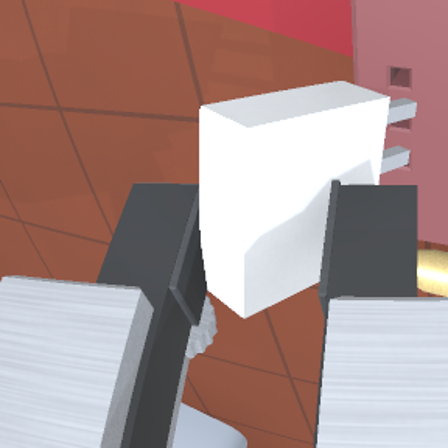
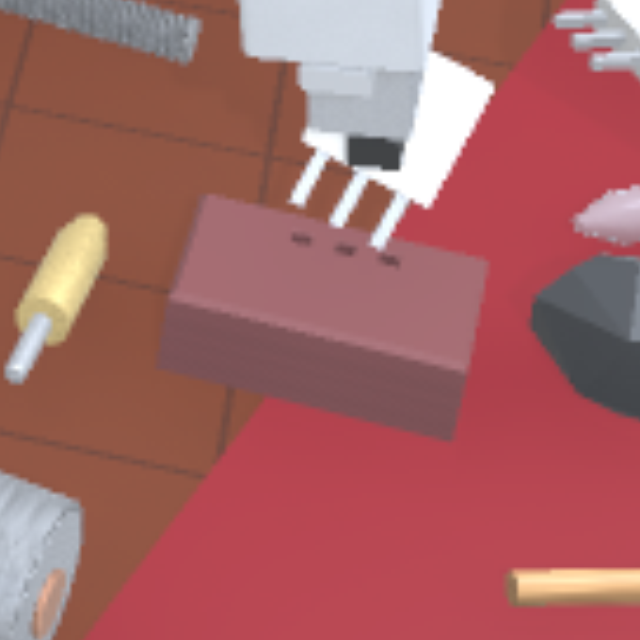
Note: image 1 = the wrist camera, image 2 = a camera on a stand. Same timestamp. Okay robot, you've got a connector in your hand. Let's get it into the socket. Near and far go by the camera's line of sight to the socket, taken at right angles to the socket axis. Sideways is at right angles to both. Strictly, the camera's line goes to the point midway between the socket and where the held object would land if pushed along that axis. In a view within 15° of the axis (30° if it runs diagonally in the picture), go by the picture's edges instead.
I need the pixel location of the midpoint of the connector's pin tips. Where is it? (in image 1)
(403, 154)
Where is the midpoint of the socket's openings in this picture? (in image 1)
(399, 121)
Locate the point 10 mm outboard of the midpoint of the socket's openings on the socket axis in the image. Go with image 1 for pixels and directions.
(382, 155)
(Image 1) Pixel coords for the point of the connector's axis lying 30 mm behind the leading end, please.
(255, 204)
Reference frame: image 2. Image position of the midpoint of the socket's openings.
(345, 247)
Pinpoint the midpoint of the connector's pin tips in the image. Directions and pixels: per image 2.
(335, 224)
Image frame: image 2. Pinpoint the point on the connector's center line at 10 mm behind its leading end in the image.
(361, 176)
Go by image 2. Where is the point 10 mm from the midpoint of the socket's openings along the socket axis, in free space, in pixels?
(353, 202)
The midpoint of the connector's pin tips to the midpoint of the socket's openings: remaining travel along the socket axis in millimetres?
6 mm
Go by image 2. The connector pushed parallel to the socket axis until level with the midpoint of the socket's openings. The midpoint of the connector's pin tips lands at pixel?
(330, 250)
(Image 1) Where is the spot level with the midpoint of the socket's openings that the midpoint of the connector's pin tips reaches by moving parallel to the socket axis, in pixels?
(412, 134)
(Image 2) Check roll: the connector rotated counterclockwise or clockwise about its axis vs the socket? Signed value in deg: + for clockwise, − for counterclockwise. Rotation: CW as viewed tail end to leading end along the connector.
0
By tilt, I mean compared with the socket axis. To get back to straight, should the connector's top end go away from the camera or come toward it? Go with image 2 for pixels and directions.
Toward
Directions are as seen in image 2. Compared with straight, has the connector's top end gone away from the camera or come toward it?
Away
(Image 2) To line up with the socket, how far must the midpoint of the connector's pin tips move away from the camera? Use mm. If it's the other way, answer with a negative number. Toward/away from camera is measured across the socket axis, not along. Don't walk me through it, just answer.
2
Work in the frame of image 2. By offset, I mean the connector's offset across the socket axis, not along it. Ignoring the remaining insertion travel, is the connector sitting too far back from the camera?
No.
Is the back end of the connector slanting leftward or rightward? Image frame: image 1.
It slants leftward.
